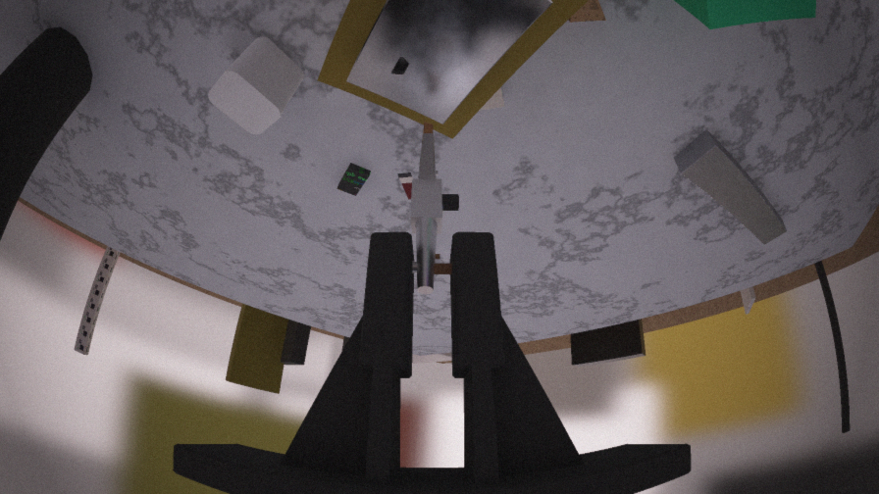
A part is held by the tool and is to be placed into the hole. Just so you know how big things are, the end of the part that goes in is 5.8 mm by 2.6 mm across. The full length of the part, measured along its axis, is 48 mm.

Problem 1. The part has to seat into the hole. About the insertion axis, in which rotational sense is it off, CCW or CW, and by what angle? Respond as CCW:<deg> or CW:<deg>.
CCW:30
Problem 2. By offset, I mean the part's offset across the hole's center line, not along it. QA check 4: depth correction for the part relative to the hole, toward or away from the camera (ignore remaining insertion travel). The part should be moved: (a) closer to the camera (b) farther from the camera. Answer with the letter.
a
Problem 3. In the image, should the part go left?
Yes
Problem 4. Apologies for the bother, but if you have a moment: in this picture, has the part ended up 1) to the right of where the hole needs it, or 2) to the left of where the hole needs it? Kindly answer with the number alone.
1
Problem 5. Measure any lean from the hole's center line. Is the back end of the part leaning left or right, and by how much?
Right, 4°
